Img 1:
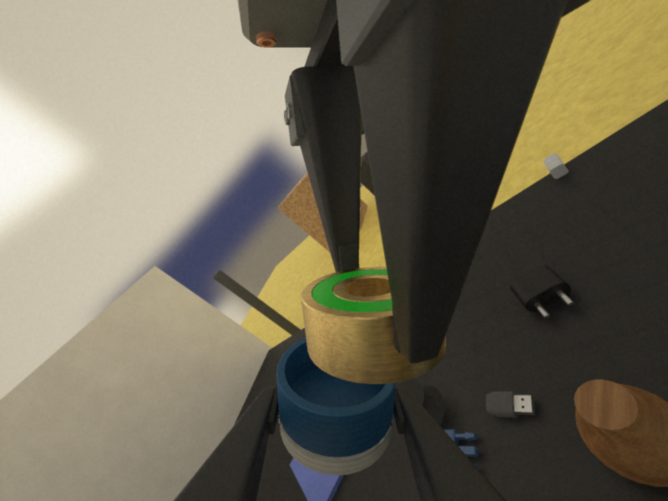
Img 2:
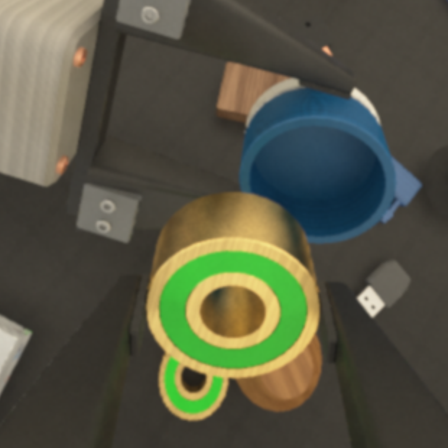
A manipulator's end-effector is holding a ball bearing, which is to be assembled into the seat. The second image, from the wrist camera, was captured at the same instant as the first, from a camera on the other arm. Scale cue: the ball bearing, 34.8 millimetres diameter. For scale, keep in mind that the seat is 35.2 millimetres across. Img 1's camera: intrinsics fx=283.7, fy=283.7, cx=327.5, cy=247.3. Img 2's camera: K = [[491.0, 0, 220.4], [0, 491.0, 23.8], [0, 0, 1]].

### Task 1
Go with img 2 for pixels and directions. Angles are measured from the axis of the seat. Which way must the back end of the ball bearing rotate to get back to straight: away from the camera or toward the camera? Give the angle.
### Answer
Away from the camera, 4°
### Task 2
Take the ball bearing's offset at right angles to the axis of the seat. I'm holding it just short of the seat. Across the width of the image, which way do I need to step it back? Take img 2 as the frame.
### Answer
To the right.
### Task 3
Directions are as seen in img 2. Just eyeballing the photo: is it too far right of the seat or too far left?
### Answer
It's too far left.
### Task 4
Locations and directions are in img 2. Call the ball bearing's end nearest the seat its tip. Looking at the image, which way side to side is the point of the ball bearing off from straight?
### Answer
Left
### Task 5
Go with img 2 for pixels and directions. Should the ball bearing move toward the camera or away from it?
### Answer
toward
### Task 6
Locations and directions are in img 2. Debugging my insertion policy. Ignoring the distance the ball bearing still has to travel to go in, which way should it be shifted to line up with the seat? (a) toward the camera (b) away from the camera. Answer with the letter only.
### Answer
a
